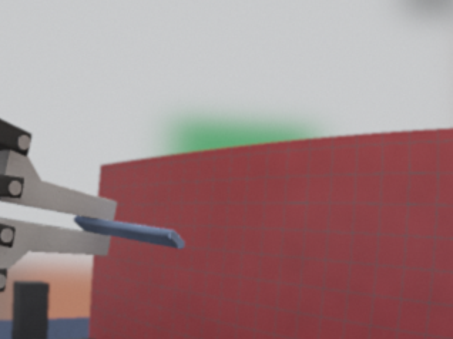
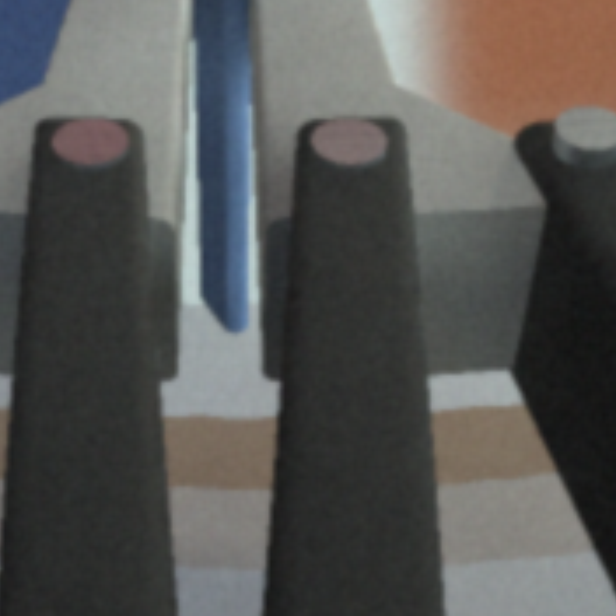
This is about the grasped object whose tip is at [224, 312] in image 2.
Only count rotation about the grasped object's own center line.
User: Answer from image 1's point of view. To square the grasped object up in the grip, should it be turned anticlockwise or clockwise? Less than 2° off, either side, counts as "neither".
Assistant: anticlockwise

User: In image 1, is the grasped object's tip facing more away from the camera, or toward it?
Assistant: toward

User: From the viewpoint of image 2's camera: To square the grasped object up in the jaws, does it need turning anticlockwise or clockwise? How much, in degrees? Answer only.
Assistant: clockwise, 28°

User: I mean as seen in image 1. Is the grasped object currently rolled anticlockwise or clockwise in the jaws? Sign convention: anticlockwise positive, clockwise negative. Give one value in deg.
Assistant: -28

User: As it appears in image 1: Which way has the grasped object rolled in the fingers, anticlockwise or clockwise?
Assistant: clockwise
